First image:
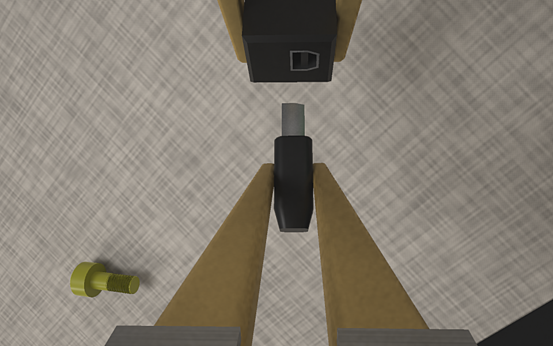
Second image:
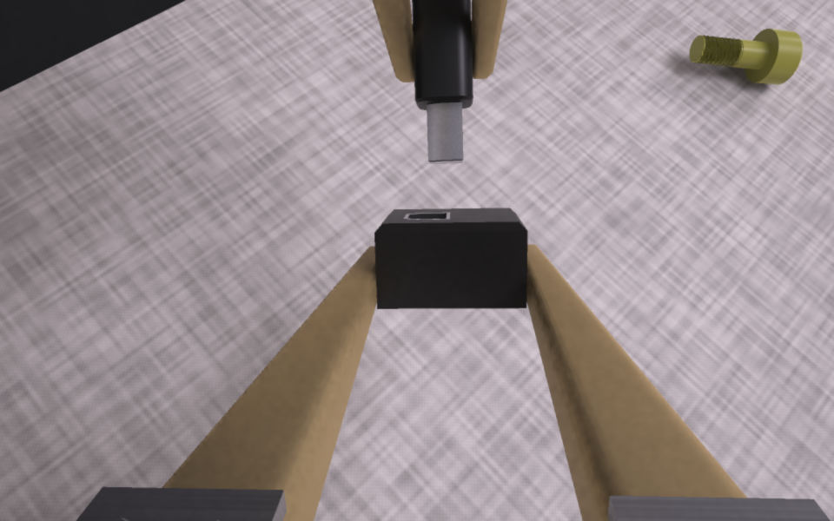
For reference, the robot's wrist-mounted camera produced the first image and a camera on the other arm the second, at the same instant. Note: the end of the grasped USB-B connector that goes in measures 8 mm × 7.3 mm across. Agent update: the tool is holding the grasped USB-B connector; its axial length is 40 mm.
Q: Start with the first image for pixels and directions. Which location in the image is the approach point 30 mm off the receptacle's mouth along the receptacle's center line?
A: (304, 147)
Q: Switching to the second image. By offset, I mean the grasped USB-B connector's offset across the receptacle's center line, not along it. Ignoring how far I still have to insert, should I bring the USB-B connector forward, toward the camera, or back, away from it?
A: I should bring it forward.
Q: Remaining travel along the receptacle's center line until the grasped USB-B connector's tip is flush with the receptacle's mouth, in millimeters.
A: 10 mm
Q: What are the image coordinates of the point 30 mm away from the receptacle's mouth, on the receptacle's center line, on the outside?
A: (424, 57)
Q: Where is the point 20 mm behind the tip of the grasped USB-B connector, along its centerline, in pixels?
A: (443, 66)
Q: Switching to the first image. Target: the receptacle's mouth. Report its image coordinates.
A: (304, 60)
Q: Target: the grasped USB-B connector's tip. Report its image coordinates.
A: (293, 107)
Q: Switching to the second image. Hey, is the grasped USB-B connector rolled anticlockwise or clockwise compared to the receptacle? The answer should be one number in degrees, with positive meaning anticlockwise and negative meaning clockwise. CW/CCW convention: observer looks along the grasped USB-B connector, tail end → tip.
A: 0
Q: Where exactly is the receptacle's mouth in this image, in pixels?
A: (427, 216)
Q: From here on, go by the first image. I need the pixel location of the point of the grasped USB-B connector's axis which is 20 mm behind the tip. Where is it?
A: (293, 166)
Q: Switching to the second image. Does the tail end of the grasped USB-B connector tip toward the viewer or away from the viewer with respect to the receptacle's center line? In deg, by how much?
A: 8° away
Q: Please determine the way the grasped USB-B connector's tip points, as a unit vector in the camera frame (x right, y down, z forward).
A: [0.03, 1.00, 0.08]
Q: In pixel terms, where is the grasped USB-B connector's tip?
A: (446, 162)
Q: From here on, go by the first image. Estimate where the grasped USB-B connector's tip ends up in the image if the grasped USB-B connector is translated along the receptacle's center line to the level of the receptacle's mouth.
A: (293, 83)
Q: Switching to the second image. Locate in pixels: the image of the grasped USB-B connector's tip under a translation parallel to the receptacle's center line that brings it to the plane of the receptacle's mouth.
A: (446, 208)
